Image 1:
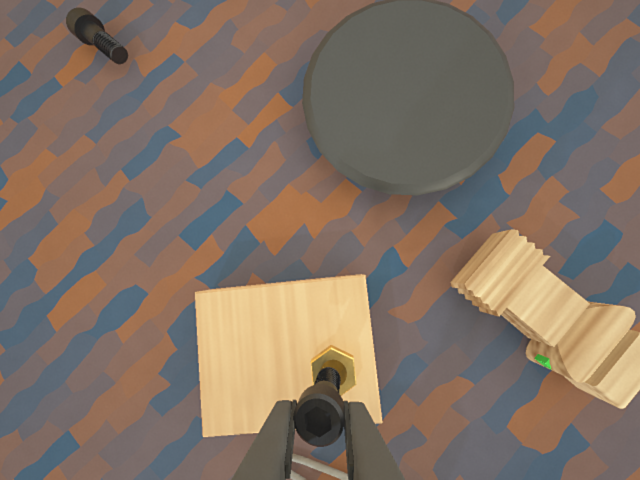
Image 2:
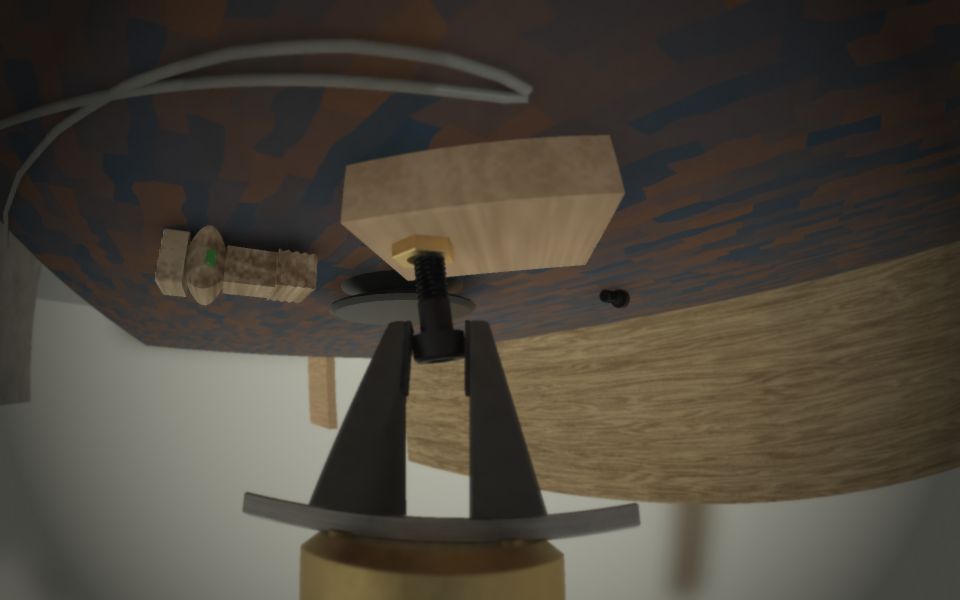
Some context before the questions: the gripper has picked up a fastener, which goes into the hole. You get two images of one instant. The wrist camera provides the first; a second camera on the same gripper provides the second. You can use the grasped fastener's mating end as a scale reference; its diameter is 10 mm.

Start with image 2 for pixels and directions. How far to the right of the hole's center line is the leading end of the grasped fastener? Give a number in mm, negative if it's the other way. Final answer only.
1.5
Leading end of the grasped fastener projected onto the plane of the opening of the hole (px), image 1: (328, 378)
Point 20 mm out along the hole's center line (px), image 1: (332, 394)
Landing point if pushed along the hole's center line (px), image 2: (429, 257)
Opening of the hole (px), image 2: (424, 260)
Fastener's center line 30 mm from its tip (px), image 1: (318, 419)
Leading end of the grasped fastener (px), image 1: (328, 378)
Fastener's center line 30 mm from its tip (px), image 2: (440, 356)
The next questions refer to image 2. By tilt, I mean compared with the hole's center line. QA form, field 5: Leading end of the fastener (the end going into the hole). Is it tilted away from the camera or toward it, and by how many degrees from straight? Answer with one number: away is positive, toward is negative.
2.8°
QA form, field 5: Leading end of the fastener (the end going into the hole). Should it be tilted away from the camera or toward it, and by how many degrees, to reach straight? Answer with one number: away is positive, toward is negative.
-2.8°
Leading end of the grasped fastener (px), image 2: (429, 259)
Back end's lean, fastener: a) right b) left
a
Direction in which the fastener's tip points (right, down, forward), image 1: [0.13, 0.06, 0.99]
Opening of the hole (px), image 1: (333, 373)
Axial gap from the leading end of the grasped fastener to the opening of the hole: 0.5 mm
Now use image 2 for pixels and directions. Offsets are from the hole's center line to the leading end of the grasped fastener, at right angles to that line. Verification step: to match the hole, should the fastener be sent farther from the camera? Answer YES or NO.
YES
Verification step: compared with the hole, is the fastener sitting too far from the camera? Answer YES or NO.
NO
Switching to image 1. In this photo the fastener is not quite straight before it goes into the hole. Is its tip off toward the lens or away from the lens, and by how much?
Toward the lens, 2.4°
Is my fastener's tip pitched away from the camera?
No.
